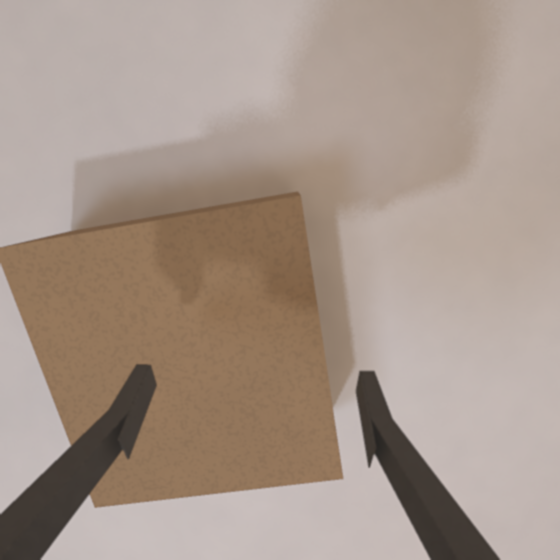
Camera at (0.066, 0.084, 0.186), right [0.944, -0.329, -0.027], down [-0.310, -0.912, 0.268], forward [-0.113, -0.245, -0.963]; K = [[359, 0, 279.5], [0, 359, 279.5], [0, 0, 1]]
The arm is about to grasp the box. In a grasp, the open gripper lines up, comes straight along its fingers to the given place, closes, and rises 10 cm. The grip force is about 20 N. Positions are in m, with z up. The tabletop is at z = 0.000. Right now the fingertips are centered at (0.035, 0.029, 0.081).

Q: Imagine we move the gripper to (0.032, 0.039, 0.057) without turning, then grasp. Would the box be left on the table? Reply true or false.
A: true

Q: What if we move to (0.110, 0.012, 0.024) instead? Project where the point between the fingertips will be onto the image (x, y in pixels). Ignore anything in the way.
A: (428, 297)

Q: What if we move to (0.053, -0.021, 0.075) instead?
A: (348, 466)
